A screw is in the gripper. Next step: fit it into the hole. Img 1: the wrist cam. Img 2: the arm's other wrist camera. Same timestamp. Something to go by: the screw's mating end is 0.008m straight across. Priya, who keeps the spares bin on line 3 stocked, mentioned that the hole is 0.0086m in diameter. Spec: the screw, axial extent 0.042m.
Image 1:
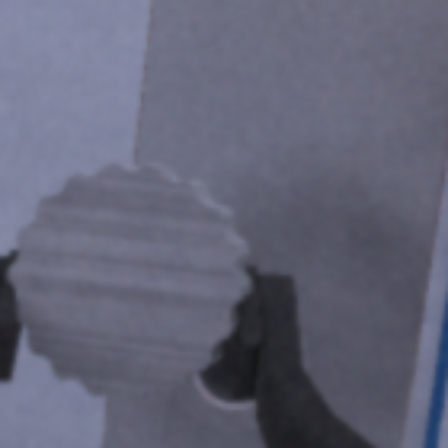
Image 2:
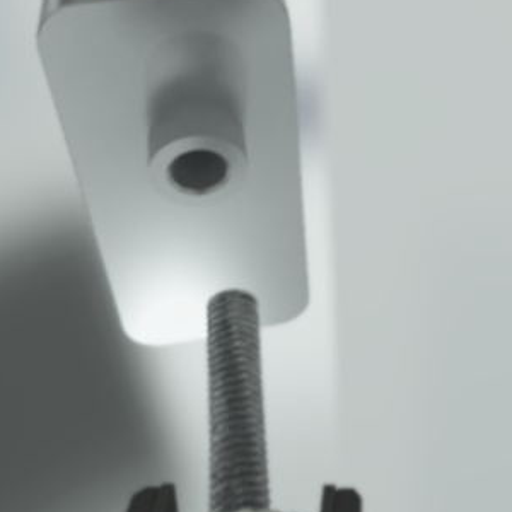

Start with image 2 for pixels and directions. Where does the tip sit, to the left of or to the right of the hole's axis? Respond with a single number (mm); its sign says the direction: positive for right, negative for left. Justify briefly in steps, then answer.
Tip at (232, 303), hole at (199, 172)
Gap along the axis ≈ 15.2 mm
Pushed straight in, it lands at (225, 227)
Its miss has a component of 22.1 px right
Scale that way ≈ 6.53 px/mm
Offset = 22.1 / 6.53 = 3.4 mm
Answer: 3.4
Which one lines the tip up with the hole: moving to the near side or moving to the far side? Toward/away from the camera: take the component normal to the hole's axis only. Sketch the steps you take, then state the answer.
Image 2: tip at (232, 303), hole at (199, 172)
Image 1: tip at (200, 258), hole at (234, 367)
Let g be the gap along the axis, d the offset away from image 2's camera, and s the offset to the right in image 2
s ≈ 3.4 mm
In image 2 it looks 19.8 mm out along the axis: 0.7 g + 0.72 d - 0.01 s = 19.8
In image 1 it looks -3.7 mm out along the axis: 0.21 g - 0.71 d + 0.67 s = -3.7
Solving: g = 15.1 mm, d = 12.9 mm
Answer: near side
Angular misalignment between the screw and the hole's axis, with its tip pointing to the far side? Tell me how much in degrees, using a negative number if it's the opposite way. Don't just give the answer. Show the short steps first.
Tip at (232, 303)
30 mm back along its center line: (239, 501)
If it were straight, that would be at (249, 497)
The difference has a component of 2.8 px to the far side
At about 3.82 px/mm, that's 2.8 / 3.82 = 0.7 mm
Its rear end leans asin(0.7 / 30) = 1° that way, so its tip points to the near side
Answer: -1
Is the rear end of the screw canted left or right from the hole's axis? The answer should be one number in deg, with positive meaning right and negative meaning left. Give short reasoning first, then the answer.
Tip at (232, 303)
30 mm back along its center line: (239, 501)
If it were straight, that would be at (249, 497)
The difference has a component of 9.9 px left
At about 8.2 px/mm, that's 9.9 / 8.2 = 1.2 mm
Its rear end leans asin(1.2 / 30) = 2° that way, so its tip points right
Answer: -2
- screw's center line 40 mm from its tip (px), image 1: (128, 281)
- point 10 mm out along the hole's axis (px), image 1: (218, 378)
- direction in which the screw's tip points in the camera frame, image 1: [0.27, -0.15, 0.95]
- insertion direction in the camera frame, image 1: [0.31, -0.16, 0.94]
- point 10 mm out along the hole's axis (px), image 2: (202, 221)
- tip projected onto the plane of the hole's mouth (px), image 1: (226, 249)
